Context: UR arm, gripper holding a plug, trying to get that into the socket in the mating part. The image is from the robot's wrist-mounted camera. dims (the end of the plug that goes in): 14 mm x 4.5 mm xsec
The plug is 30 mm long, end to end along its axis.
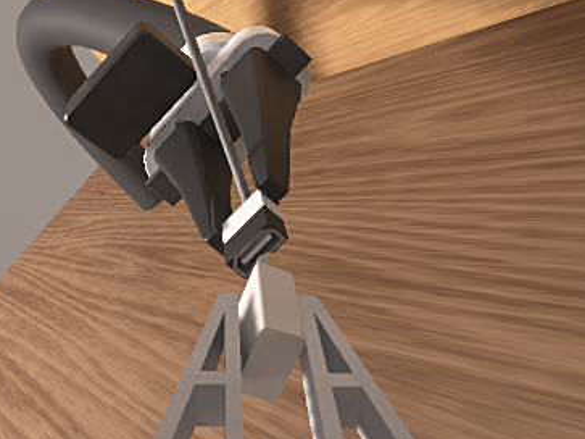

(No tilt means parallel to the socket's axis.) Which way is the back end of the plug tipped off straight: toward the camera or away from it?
The back end is tipped away from the camera.
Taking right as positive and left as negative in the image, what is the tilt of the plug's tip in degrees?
2°
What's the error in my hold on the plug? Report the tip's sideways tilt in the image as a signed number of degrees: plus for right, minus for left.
2°
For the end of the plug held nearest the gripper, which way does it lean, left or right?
left
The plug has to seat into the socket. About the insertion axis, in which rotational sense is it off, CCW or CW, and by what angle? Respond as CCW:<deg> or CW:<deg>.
CCW:23
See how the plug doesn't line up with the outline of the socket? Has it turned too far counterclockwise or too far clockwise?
counterclockwise
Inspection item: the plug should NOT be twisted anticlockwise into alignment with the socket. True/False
True
